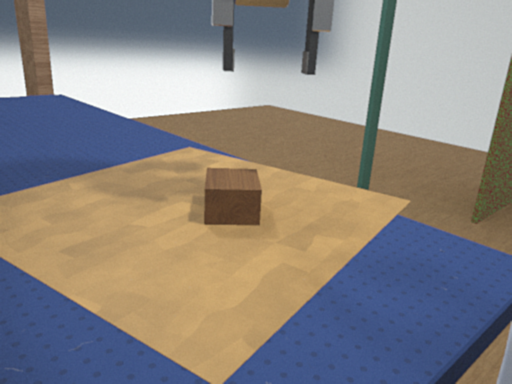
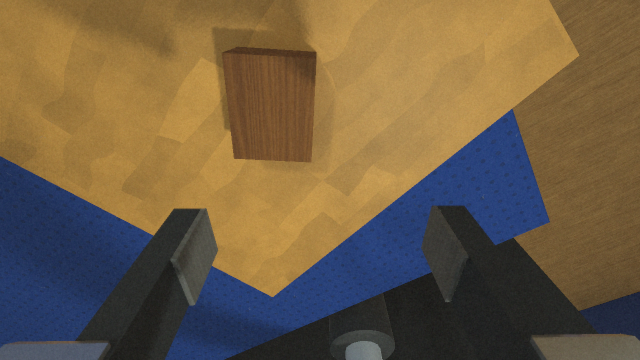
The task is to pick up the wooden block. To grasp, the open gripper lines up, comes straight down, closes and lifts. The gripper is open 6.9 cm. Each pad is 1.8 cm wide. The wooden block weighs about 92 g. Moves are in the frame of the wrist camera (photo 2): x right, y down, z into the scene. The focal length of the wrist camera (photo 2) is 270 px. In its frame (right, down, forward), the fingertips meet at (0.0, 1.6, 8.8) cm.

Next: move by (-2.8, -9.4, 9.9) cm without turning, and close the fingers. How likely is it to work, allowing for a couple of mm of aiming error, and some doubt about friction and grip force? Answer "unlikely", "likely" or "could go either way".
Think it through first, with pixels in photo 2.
Open fingertips: (229, 67) and (328, 66)
Their height above the table: 1.5 cm
Way in: clear.
The fingers overlap it by 2.4 cm from their tips.
Width at the pads: 5.7 cm
Once gripped, the pads press on it head-on.
Weight: about 92 g
Center of mass: (275, 105), 2.7 cm horizontally from the middle of where it's gripped
The pads can hold that.
Answer: likely

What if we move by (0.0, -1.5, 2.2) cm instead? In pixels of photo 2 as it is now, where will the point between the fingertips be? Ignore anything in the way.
(319, 182)

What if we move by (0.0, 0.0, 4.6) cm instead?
(319, 211)

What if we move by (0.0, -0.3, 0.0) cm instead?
(319, 219)
